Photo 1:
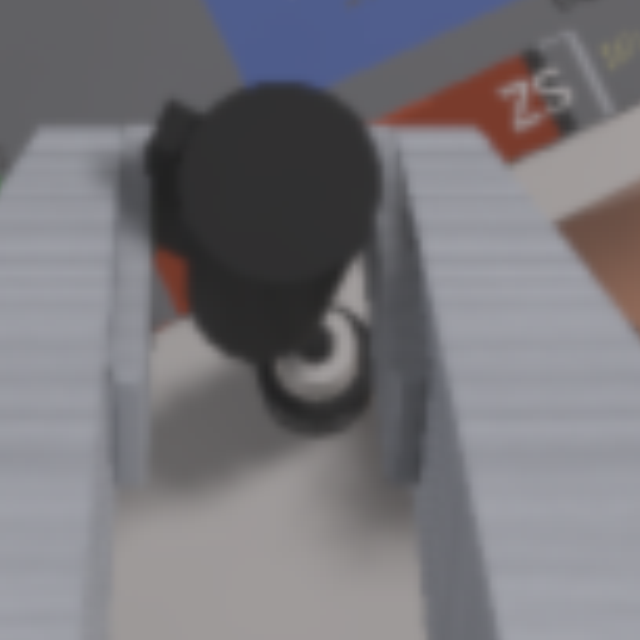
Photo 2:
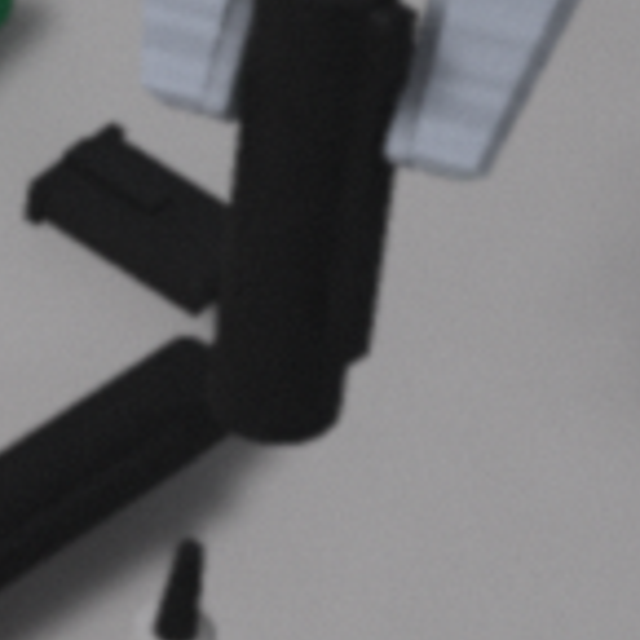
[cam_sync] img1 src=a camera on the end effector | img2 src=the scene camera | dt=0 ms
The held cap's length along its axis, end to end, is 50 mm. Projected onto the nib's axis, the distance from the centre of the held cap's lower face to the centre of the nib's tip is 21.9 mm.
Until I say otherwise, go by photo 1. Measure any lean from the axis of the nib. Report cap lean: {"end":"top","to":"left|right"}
{"end":"top","to":"right"}
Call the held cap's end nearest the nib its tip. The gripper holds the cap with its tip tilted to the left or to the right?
The tip is tilted to the left.
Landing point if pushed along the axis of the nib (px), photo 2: x=237, y=572
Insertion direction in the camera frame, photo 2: [-0.02, 0.72, 0.70]
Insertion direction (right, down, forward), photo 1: [0.06, 0.16, 0.99]
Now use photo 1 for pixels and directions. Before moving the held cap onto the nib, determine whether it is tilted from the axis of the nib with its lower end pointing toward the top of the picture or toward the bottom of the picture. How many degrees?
Up, 0.1°
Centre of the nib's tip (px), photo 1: x=315, y=332
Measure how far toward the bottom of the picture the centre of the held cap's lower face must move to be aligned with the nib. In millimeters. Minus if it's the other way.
0.9
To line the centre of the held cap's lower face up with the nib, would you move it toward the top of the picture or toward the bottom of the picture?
Down
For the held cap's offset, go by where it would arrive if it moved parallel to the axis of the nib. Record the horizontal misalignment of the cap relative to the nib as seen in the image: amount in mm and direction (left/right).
4.7 mm left
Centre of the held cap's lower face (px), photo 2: x=274, y=402
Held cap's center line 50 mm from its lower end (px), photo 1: x=281, y=181
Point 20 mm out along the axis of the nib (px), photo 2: x=223, y=394
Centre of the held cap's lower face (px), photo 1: x=257, y=292
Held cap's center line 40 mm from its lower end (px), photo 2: x=318, y=55
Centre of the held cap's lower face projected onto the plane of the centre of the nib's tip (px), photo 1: x=265, y=322
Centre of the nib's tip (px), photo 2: x=191, y=549
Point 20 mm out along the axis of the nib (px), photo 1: x=314, y=305
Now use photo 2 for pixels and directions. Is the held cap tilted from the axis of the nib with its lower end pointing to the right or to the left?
Right
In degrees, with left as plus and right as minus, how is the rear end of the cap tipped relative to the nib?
+3.4°
